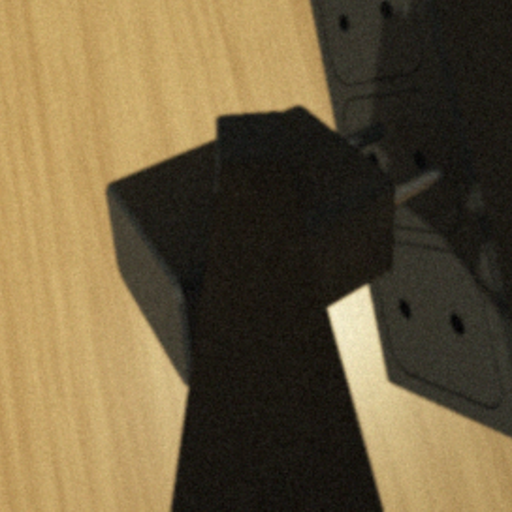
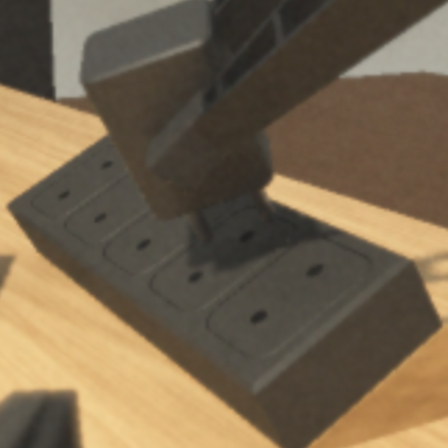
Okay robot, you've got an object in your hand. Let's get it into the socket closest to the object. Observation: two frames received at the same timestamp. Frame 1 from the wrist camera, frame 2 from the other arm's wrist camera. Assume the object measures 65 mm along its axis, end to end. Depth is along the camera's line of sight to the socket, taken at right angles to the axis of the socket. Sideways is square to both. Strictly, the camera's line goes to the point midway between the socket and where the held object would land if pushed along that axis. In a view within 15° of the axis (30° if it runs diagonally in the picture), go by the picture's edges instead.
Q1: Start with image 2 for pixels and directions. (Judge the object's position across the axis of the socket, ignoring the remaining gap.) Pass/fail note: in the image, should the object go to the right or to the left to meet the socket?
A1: To the left
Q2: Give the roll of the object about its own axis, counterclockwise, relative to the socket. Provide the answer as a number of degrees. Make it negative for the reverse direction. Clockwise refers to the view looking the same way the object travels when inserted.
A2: -33
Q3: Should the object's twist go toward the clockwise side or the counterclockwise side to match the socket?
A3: counterclockwise
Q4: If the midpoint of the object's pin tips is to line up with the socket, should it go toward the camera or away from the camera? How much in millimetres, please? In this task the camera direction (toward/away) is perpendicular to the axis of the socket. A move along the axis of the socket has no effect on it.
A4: 5.4 mm toward
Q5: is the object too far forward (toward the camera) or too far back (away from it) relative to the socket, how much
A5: too far back, 5.4 mm
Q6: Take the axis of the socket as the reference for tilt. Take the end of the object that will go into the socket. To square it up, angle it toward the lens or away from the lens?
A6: Toward the lens
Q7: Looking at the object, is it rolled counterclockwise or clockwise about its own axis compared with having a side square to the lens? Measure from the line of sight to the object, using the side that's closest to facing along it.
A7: Clockwise
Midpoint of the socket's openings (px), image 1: (395, 160)
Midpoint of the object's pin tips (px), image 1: (409, 149)
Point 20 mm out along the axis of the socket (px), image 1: (324, 179)
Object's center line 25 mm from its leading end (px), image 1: (320, 193)
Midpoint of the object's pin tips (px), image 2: (238, 228)
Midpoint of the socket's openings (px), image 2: (221, 256)
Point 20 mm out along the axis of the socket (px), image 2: (188, 200)
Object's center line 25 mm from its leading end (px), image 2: (205, 161)
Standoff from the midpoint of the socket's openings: 2.1 mm
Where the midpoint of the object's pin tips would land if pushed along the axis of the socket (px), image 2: (241, 234)
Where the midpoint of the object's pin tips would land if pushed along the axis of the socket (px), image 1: (416, 147)
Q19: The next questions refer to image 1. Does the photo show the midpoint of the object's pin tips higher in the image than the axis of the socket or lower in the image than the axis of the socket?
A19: Higher
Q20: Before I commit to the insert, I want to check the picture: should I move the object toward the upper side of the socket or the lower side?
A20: Move it toward the lower side in the picture.
